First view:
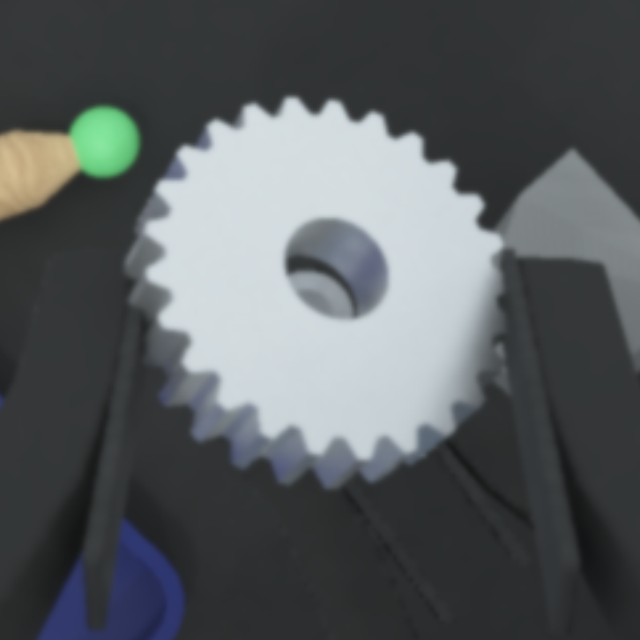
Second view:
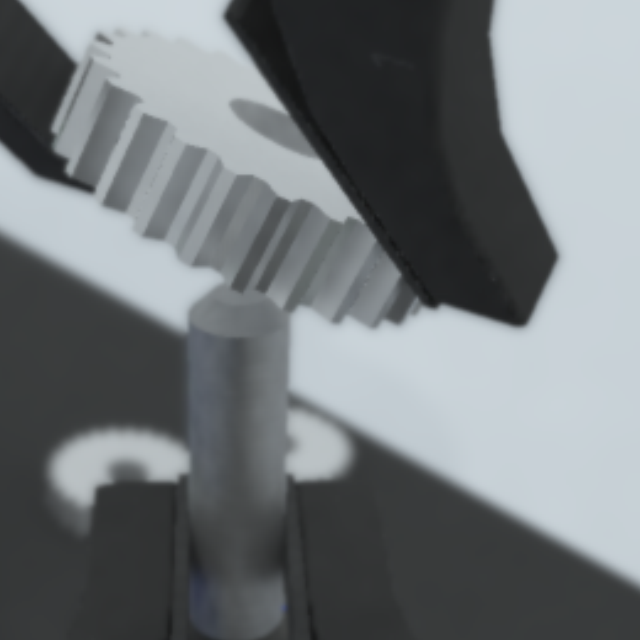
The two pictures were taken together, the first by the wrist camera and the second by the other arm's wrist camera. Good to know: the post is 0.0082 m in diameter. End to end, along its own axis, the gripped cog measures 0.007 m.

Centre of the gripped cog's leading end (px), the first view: [307, 304]
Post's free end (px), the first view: [306, 315]
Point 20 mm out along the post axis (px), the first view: [309, 280]
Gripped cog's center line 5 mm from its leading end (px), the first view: [327, 278]
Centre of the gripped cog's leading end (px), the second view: [241, 212]
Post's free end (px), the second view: [240, 292]
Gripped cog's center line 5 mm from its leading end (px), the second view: [270, 154]
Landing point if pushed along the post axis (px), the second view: [240, 291]
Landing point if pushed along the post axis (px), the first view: [306, 314]
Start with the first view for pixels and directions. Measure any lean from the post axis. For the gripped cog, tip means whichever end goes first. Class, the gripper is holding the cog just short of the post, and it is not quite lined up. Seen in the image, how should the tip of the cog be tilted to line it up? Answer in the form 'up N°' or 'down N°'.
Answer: up 16°
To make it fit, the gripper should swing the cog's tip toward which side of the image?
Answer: Right
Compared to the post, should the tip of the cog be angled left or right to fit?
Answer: Right.
